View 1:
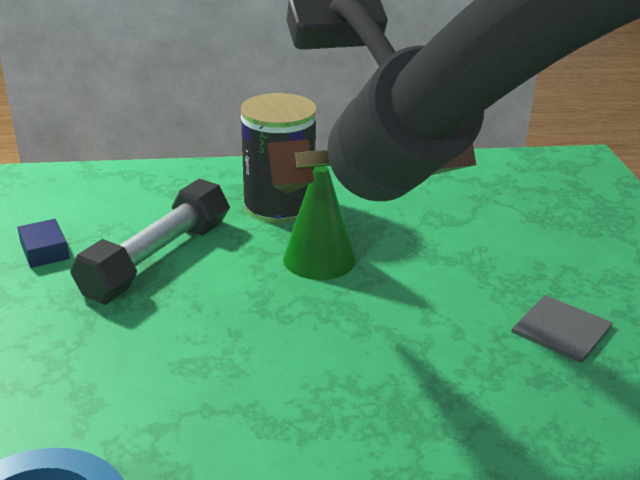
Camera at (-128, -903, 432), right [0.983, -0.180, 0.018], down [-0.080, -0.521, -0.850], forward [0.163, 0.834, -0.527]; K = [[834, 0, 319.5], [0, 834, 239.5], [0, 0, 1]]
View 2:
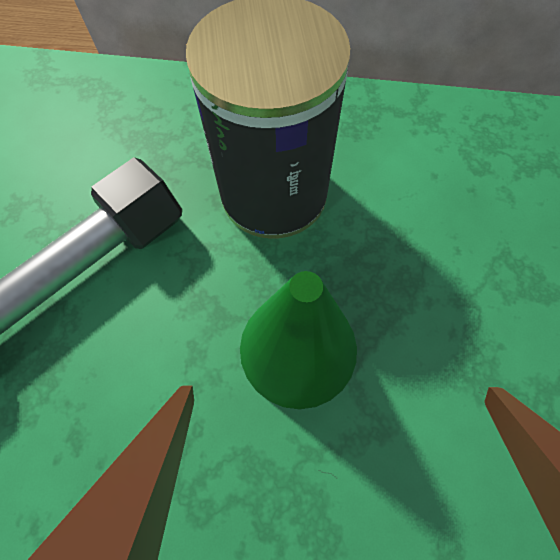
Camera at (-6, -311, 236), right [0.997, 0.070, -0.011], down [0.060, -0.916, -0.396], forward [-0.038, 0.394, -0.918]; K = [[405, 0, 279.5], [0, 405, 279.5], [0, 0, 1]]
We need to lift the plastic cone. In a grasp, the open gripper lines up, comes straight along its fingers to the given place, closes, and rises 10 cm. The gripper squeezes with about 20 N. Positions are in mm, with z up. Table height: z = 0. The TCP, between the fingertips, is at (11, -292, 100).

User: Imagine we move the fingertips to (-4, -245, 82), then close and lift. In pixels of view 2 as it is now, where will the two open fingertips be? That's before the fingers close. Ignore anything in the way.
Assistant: (184, 279) and (414, 280)

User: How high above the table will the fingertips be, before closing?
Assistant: 82 mm

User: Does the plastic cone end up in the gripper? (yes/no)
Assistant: yes
